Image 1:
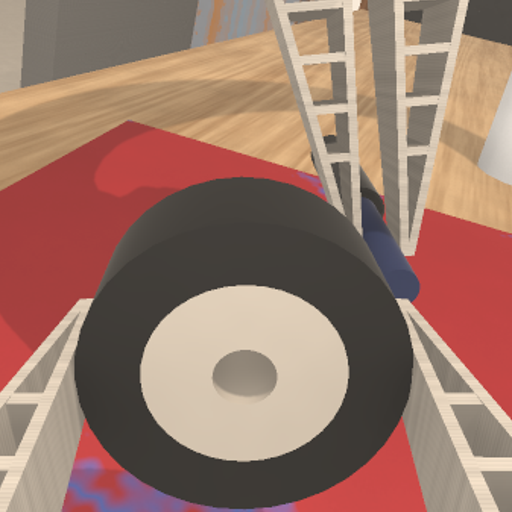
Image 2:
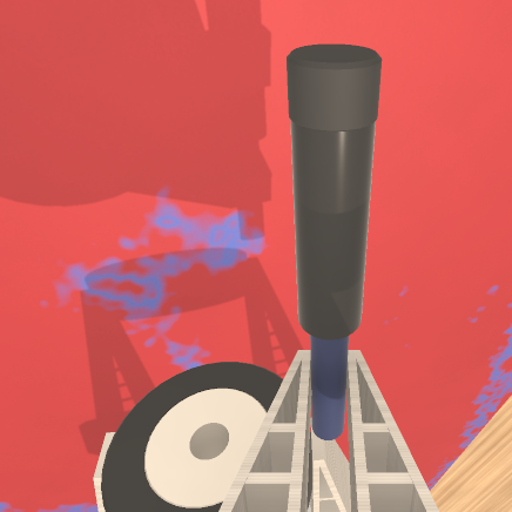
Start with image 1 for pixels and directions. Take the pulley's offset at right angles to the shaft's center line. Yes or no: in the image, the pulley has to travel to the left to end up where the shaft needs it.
No

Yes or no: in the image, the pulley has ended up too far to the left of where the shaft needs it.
Yes

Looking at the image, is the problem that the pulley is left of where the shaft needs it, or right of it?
It's left of it.
